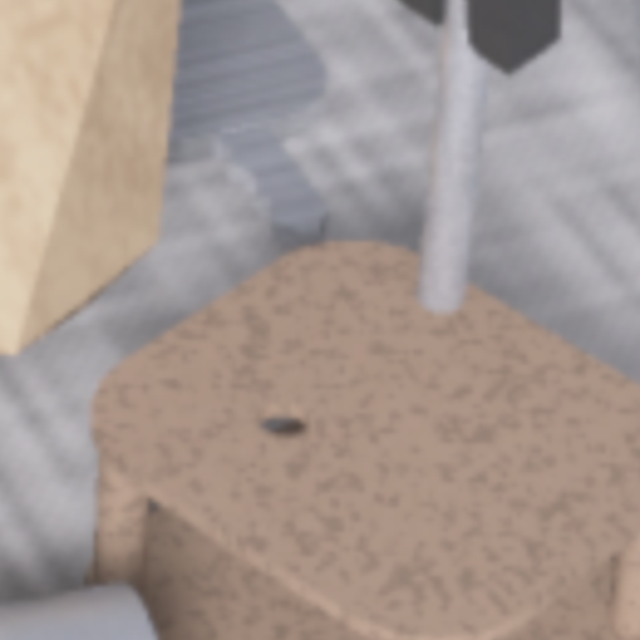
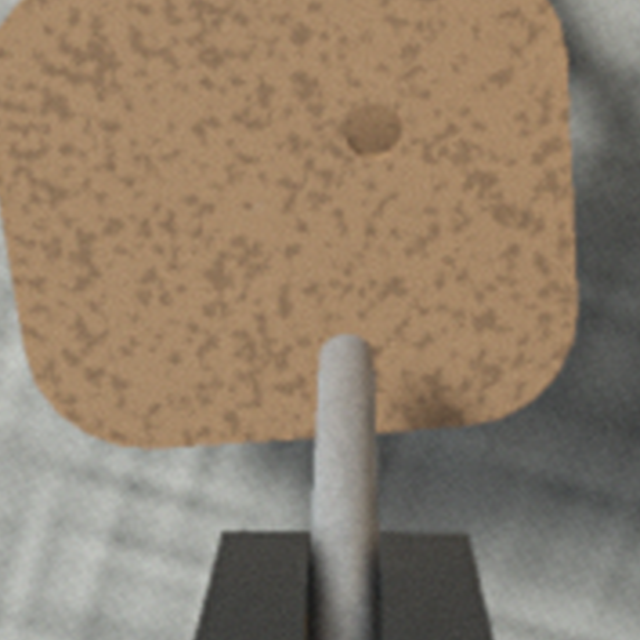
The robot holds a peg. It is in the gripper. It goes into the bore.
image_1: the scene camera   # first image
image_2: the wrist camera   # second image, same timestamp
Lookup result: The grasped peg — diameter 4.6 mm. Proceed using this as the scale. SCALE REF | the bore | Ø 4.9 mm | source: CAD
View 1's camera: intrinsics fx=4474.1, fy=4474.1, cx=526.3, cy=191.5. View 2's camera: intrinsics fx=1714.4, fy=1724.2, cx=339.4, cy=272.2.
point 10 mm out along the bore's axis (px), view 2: [376, 171]
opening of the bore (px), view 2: [374, 132]
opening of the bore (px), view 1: [284, 419]
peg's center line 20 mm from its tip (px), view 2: [345, 476]
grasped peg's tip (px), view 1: [440, 296]
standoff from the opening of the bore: 7.1 mm
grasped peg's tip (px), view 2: [347, 359]
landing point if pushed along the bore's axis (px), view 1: [434, 355]
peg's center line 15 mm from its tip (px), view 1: [454, 169]
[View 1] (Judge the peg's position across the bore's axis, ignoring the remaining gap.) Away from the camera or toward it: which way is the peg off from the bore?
away
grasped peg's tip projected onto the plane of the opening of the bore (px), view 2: [347, 324]
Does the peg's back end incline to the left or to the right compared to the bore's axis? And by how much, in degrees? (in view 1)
0°
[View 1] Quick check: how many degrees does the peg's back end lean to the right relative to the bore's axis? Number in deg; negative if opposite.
0
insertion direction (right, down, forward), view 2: [0.01, -0.38, 0.93]
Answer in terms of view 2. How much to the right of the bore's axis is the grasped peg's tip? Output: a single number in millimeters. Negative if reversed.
-2.4
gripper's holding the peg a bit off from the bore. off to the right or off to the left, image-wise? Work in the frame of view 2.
to the left
